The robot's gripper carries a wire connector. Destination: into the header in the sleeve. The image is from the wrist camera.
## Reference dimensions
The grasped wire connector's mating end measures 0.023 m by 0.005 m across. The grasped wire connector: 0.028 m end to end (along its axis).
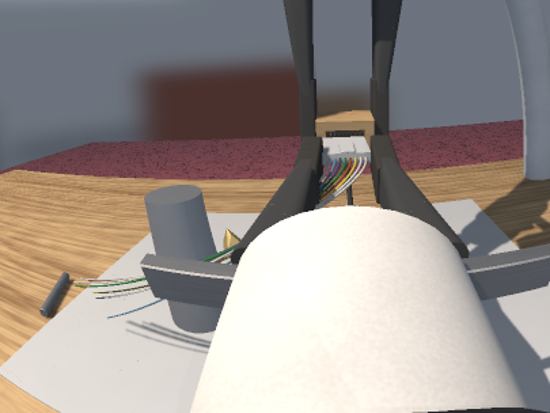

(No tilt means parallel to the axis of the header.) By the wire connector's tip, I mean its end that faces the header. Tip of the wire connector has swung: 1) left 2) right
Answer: 1
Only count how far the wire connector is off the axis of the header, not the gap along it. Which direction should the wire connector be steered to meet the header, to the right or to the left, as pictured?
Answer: It should be steered to the right.
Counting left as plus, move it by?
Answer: -1.5 mm
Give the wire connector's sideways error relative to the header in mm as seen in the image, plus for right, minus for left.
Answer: -1.5 mm
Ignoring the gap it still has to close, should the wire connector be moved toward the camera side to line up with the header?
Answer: No
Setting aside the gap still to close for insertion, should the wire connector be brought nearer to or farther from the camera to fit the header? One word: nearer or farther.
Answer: farther
